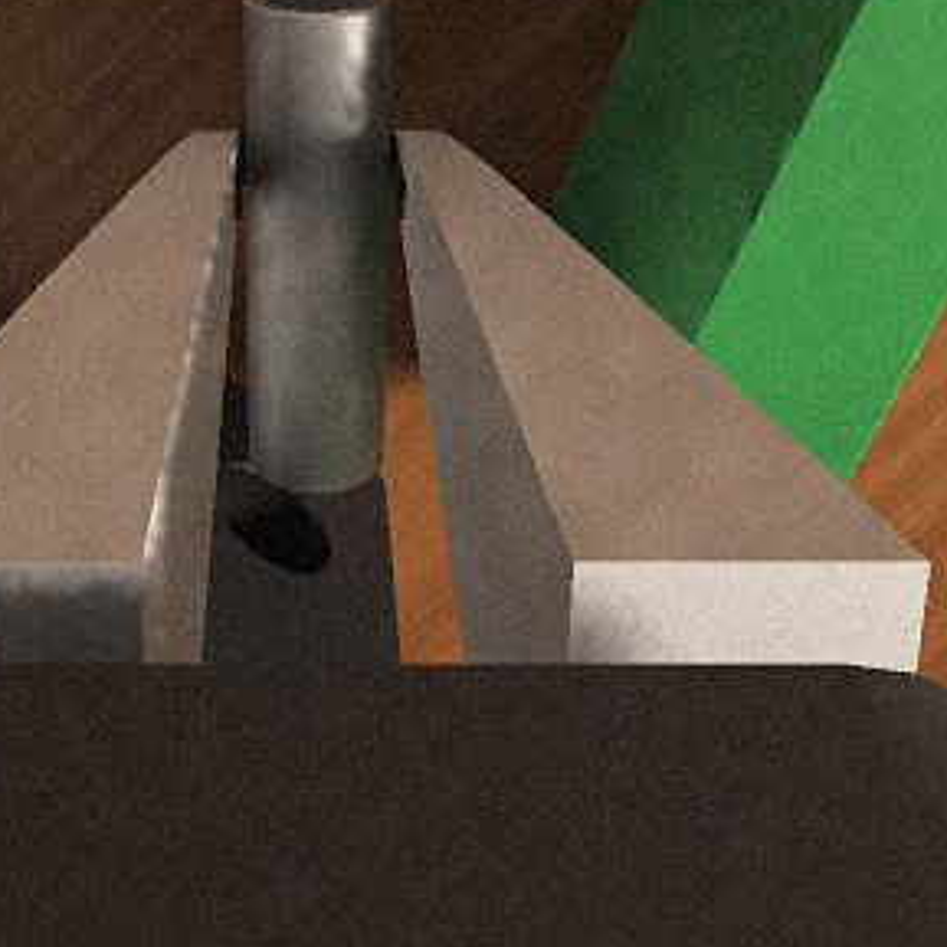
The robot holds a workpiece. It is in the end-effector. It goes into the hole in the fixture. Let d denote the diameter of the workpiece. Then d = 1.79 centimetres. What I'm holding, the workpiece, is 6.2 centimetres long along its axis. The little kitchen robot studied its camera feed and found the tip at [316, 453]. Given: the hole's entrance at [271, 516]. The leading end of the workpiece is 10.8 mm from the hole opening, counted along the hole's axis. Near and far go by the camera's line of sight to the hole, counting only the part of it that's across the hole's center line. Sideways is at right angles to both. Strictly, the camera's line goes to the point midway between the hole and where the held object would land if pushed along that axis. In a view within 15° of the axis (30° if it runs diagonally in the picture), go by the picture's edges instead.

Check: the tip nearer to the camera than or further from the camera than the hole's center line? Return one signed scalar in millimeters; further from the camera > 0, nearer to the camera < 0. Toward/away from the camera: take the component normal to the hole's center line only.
0.6

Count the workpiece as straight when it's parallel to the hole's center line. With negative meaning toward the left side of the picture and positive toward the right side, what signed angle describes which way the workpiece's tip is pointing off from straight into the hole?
+32°

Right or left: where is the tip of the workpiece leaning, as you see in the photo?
right

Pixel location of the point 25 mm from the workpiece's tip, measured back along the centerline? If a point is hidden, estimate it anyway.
[317, 279]

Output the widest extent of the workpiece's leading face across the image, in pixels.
135

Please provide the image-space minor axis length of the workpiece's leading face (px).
74

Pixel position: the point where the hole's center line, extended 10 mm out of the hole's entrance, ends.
[313, 461]

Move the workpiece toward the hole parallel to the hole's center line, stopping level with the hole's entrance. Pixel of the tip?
[271, 512]
